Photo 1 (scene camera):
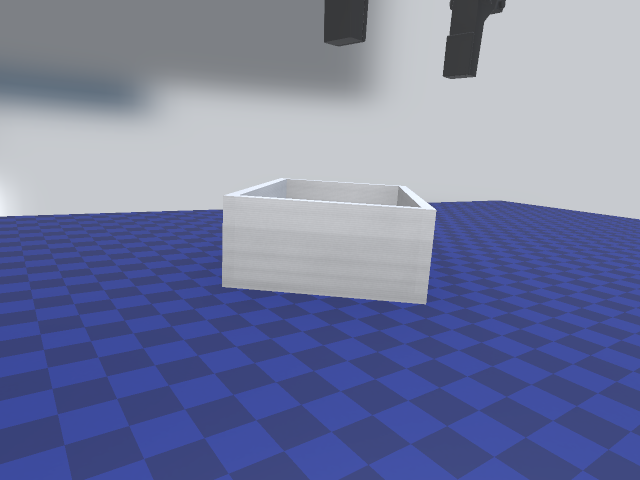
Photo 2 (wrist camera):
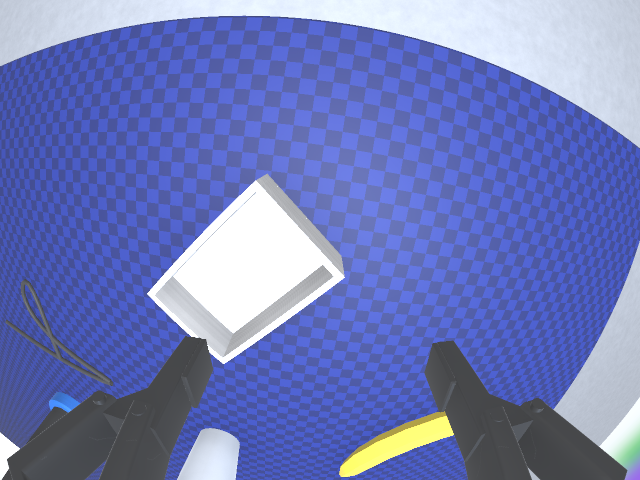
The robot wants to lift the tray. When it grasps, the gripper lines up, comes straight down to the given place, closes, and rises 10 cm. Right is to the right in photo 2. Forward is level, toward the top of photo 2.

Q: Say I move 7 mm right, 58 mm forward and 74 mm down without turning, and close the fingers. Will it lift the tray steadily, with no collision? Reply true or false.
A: false
